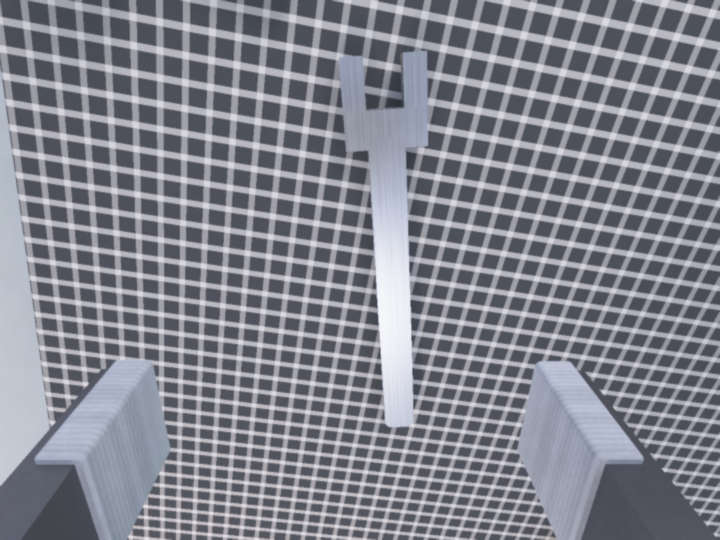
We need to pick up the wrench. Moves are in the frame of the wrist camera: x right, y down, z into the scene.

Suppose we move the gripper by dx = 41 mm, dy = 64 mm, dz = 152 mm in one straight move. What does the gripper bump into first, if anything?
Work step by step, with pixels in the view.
Path of the gripper's tip: [345, 407] to [427, 437]
Height above the table: 158 mm to 45 mm
Nothing is in the way.
Answer: Nothing
